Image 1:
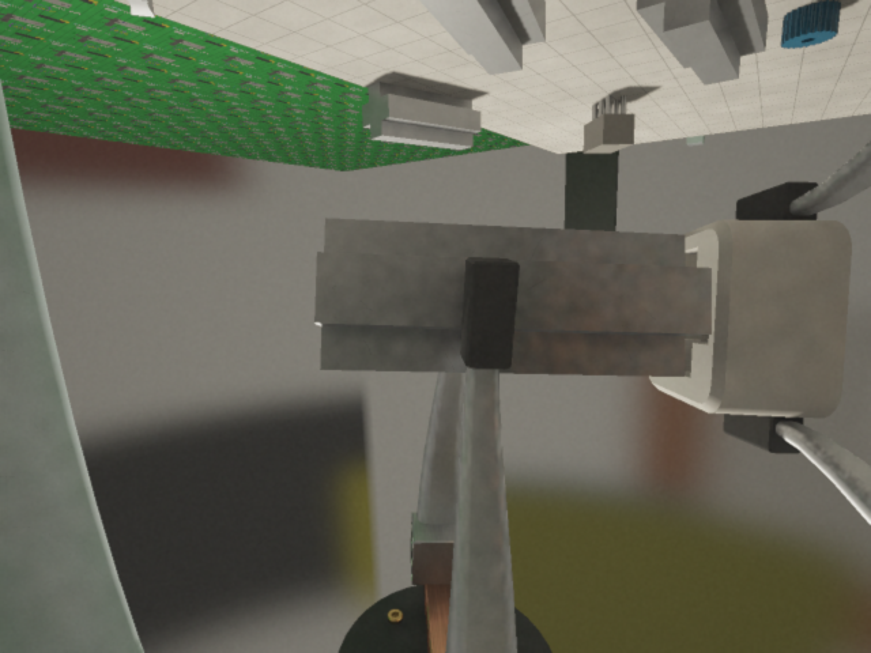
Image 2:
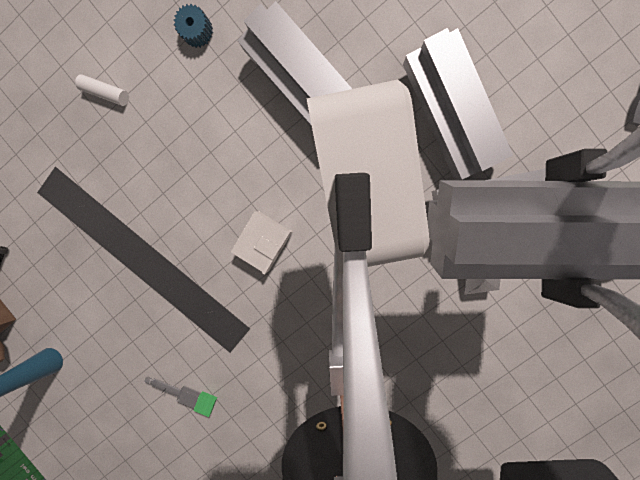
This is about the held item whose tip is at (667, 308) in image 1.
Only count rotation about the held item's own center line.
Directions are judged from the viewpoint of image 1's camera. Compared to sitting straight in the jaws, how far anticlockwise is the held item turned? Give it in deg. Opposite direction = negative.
16

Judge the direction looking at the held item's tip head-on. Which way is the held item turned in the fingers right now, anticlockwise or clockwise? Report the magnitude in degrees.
Clockwise, 16°

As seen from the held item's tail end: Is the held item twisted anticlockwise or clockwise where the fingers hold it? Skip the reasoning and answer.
Anticlockwise

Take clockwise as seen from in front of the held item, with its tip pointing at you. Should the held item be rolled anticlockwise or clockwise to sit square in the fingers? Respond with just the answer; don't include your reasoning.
Anticlockwise
